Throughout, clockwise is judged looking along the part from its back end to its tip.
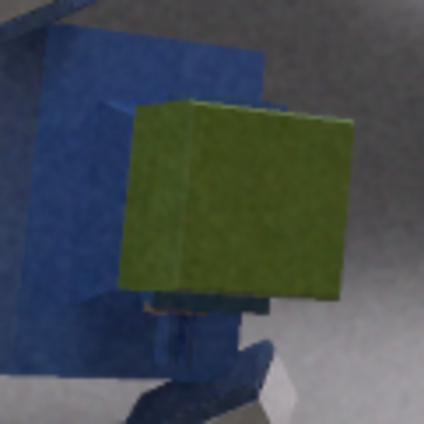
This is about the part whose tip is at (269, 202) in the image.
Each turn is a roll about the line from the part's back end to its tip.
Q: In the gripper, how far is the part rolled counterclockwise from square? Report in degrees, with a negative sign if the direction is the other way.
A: 31
